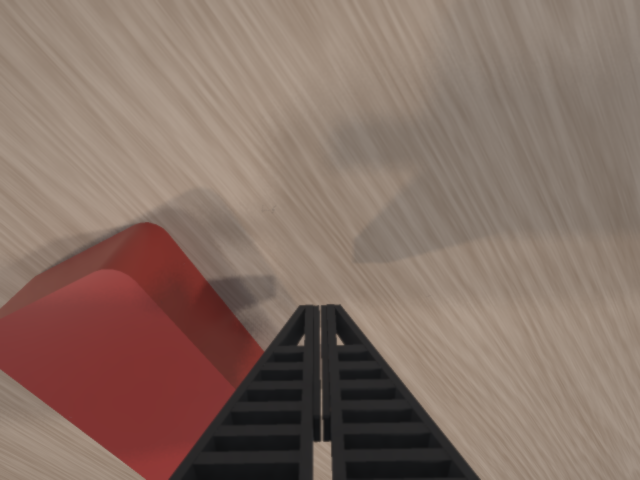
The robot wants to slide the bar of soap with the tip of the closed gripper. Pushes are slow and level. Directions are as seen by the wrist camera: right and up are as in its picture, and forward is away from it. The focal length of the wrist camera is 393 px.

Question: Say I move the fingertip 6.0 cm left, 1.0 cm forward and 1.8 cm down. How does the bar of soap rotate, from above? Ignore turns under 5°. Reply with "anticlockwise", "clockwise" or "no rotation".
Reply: anticlockwise
